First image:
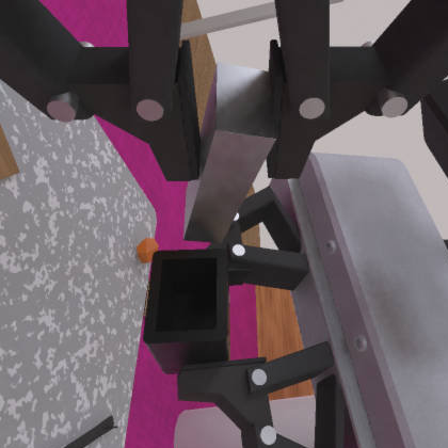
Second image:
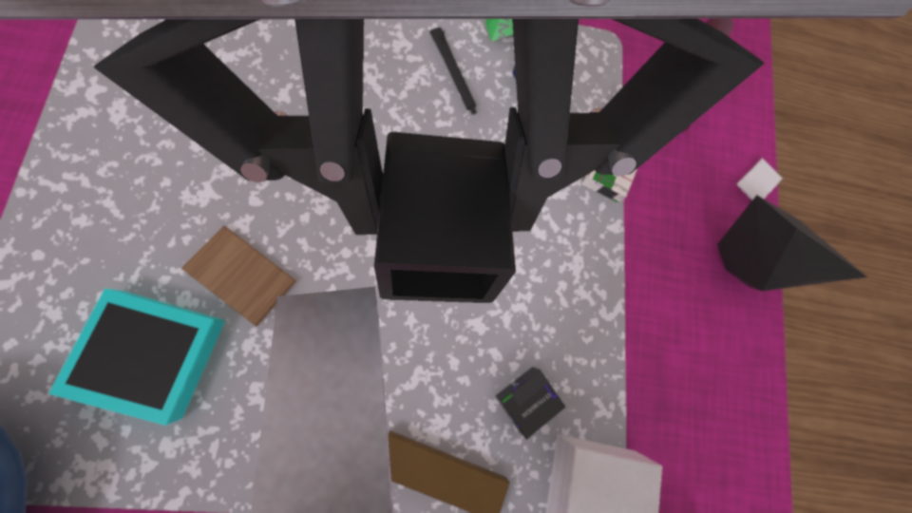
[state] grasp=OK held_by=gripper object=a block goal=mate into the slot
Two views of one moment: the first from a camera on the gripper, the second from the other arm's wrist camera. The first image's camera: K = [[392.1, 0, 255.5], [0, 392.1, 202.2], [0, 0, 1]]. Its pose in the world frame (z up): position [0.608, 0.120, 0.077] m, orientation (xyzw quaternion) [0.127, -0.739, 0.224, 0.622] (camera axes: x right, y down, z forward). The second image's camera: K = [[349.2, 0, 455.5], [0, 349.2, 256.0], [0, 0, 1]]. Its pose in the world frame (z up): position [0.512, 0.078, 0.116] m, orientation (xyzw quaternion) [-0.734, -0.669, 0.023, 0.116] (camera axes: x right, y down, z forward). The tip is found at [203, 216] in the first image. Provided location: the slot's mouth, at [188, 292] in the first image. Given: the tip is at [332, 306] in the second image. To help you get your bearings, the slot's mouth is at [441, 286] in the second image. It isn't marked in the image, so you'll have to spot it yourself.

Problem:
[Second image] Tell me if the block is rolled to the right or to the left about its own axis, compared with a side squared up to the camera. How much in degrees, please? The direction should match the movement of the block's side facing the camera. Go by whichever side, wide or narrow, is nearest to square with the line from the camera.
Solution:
9 deg left
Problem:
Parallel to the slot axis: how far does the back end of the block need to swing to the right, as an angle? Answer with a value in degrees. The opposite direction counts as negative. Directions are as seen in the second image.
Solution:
-8
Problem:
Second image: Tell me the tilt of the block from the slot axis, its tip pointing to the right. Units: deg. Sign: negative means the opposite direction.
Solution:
-8
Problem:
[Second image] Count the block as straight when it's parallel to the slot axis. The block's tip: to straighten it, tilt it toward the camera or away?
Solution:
Toward, by 14°.
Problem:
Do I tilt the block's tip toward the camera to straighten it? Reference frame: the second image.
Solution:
Yes.
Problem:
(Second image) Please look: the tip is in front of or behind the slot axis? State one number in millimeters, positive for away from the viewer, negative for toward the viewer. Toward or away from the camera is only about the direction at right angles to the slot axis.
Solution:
-3.1
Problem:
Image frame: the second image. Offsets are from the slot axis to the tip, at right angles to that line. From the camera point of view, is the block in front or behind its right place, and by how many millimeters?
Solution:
In front, 3.1 mm
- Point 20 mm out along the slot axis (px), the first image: [179, 258]
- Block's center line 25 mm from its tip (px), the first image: [218, 174]
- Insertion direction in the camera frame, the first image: [-0.03, 0.60, 0.80]
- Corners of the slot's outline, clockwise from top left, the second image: [390, 269], [499, 274], [482, 299], [392, 296]
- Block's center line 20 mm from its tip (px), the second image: [331, 415]
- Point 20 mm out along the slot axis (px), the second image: [440, 381]
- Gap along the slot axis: 6.8 mm
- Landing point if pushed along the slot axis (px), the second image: [337, 274]
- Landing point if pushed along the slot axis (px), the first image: [205, 228]
